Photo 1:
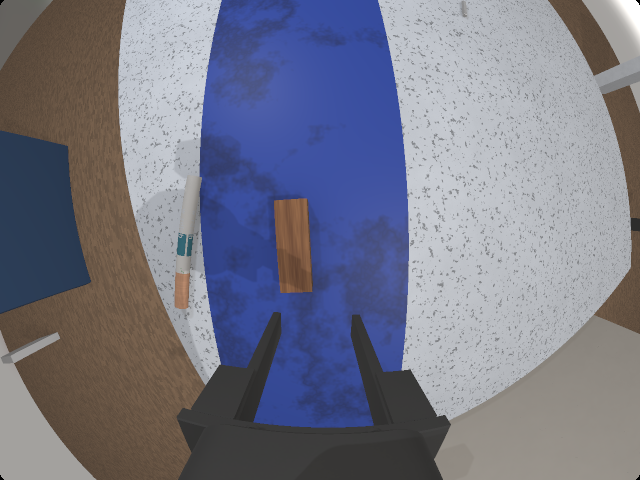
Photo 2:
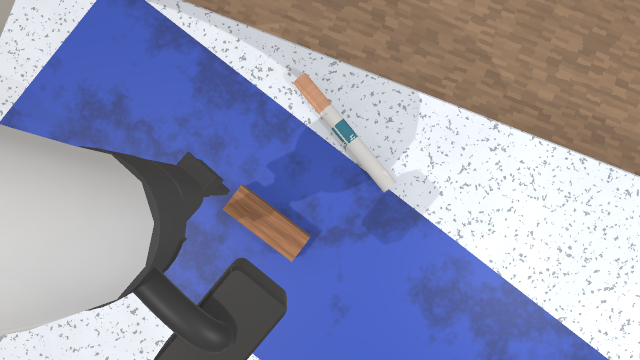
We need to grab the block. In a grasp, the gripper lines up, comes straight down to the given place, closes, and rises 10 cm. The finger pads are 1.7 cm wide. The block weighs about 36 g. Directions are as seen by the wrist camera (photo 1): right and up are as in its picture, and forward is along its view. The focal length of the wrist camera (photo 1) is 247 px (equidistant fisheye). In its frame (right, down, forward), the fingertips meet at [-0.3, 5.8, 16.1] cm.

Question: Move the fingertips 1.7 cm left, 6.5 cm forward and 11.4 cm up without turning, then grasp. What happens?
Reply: The fingers miss it, and close on air.
